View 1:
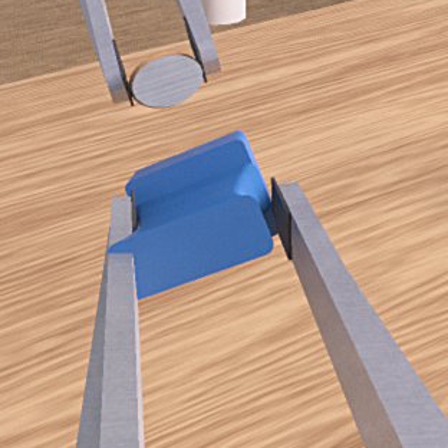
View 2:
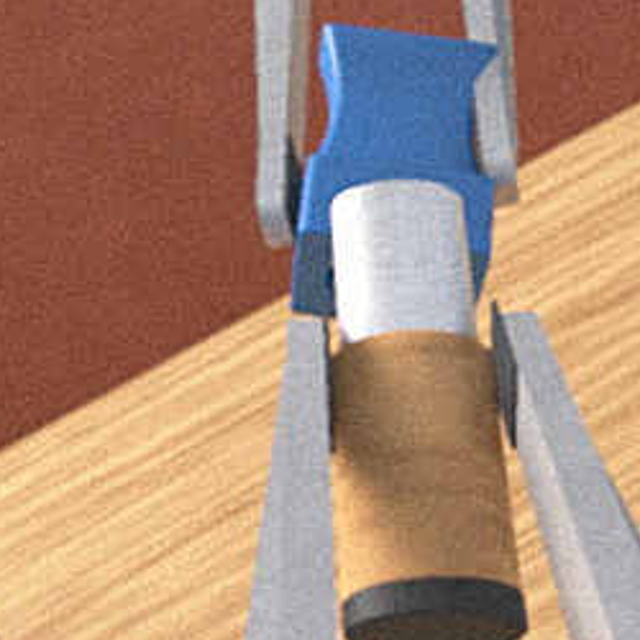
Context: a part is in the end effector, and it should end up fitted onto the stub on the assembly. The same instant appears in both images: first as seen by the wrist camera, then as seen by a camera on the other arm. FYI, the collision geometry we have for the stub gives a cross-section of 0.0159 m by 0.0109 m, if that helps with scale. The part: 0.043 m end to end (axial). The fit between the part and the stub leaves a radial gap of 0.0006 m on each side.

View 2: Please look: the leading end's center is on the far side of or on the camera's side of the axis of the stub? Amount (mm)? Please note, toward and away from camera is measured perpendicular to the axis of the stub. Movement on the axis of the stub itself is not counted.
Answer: 26 mm to the far side

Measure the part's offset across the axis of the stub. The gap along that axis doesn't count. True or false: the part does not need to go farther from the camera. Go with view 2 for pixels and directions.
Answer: True

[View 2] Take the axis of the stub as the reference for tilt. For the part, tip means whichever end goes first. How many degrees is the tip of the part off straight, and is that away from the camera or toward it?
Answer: 2°, toward the camera

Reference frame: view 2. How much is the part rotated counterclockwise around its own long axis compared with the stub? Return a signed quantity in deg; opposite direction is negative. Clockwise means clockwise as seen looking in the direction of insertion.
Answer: +5

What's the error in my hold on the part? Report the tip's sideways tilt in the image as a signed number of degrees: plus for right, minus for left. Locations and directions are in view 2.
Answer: -8°

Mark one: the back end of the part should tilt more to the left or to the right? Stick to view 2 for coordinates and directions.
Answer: left

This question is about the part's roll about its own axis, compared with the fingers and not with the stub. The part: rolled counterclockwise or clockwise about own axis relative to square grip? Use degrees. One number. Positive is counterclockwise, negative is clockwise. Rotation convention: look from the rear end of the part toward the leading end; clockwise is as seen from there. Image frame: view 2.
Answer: +18
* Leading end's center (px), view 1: (204, 194)
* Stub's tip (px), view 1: (167, 81)
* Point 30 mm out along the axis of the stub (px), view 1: (172, 83)
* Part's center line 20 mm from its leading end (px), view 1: (198, 216)
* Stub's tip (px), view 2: (396, 207)
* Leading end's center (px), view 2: (386, 286)
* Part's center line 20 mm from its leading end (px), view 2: (396, 173)
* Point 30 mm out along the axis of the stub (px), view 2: (379, 25)
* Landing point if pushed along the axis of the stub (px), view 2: (389, 318)
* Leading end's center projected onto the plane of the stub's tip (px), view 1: (203, 191)

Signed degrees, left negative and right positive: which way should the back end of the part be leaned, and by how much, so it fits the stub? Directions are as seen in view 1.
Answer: +8°

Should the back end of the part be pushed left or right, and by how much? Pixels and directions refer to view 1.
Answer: Right, 8°

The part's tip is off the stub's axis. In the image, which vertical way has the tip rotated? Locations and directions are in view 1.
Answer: Up

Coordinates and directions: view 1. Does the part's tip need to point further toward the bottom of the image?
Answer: Yes

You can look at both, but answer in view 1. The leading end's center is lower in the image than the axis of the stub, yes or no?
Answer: Yes

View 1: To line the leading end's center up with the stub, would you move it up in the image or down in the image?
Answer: Up
